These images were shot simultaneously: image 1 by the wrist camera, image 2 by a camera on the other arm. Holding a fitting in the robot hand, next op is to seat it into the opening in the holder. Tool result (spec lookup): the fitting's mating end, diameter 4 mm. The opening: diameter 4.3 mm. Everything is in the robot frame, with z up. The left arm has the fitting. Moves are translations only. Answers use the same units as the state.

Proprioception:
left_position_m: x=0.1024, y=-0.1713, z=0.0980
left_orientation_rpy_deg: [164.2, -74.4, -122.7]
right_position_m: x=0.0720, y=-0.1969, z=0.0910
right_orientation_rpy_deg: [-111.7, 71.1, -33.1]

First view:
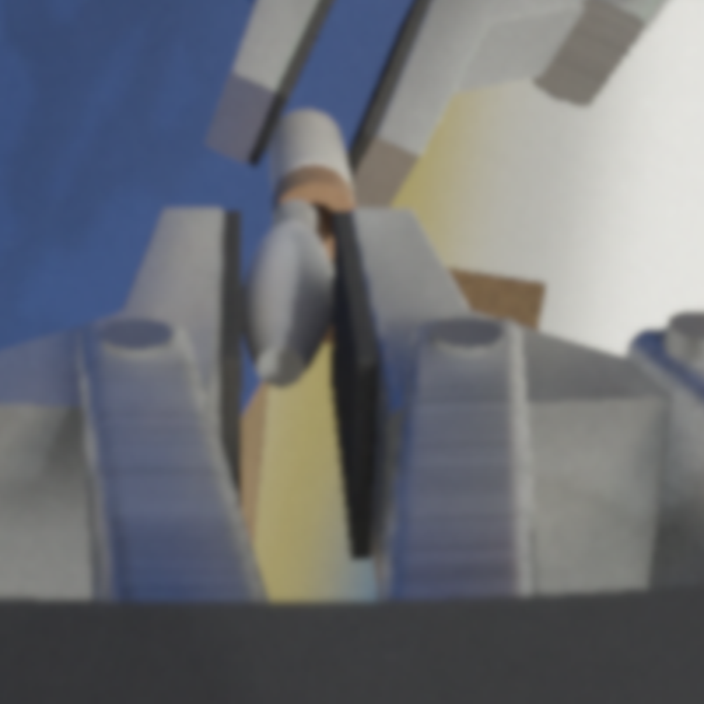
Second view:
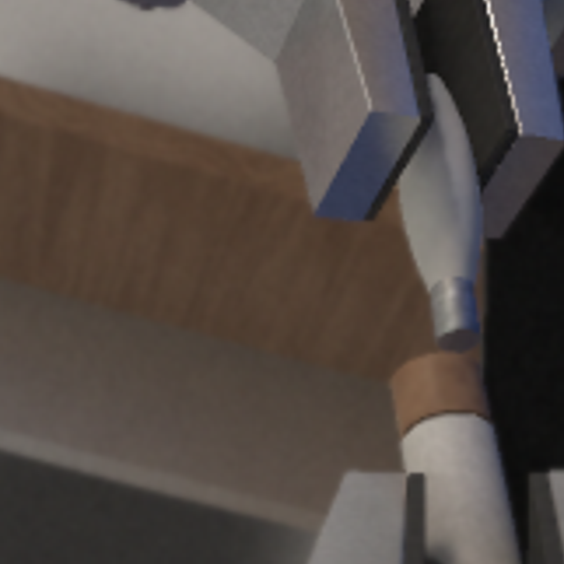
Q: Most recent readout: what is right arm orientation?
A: [-111.7, 71.1, -33.1]

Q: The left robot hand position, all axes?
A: x=0.1024, y=-0.1713, z=0.0980
